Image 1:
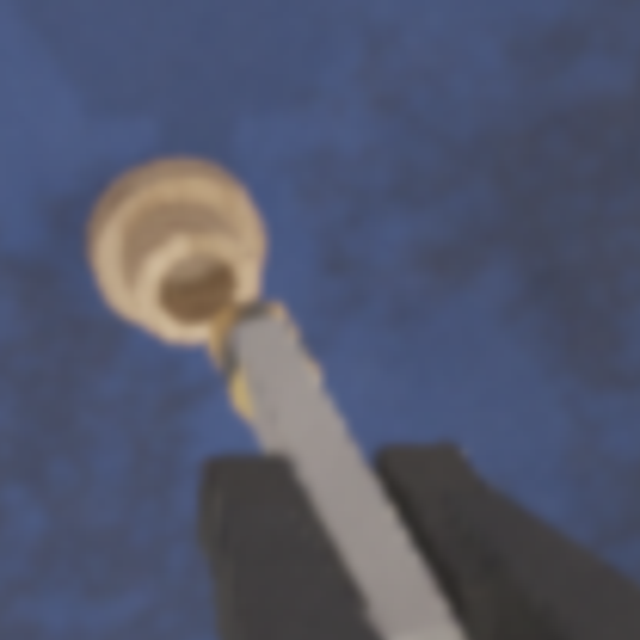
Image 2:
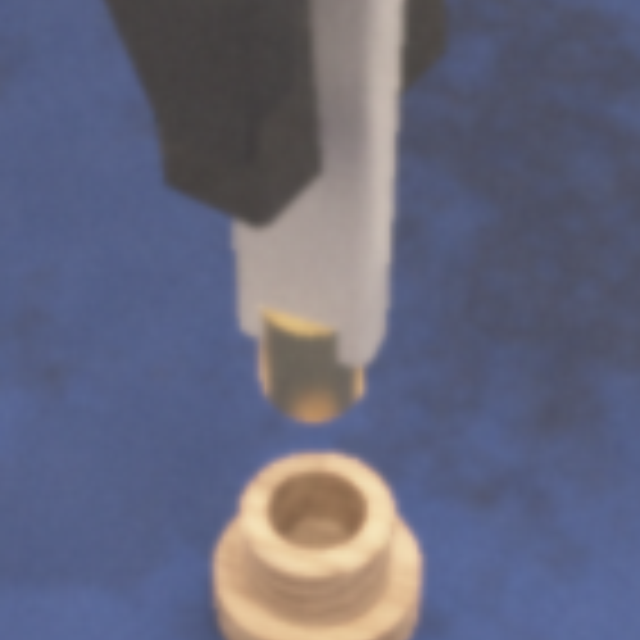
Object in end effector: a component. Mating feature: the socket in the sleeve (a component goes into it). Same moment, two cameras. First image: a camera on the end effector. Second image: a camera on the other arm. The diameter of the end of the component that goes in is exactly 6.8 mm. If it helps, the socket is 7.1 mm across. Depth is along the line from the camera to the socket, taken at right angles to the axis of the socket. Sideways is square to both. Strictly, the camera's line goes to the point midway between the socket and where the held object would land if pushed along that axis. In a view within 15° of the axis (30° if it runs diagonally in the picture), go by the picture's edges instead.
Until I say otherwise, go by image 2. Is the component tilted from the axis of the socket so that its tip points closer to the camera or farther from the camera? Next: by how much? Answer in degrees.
0.0 degrees
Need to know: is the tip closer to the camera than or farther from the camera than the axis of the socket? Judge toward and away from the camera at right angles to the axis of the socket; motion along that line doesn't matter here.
farther
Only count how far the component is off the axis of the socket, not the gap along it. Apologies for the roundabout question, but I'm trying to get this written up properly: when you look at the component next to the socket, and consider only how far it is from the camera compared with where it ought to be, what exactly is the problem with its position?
It's too far from the camera
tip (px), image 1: (248, 333)
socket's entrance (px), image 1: (197, 289)
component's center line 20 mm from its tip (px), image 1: (314, 463)
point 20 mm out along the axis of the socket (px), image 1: (254, 408)
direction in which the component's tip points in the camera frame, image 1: [-0.04, -0.46, 0.89]
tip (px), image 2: (313, 383)
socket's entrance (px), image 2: (317, 510)
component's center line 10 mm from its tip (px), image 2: (312, 279)
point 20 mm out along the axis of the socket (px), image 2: (315, 314)
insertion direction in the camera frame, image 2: [-0.01, 0.52, 0.85]
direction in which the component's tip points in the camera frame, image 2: [-0.01, 0.52, 0.85]
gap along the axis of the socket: 11 mm
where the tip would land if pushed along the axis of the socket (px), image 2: (313, 484)
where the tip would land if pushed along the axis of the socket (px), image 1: (217, 273)
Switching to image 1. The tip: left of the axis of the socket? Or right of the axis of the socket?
right
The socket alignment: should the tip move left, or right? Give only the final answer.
left
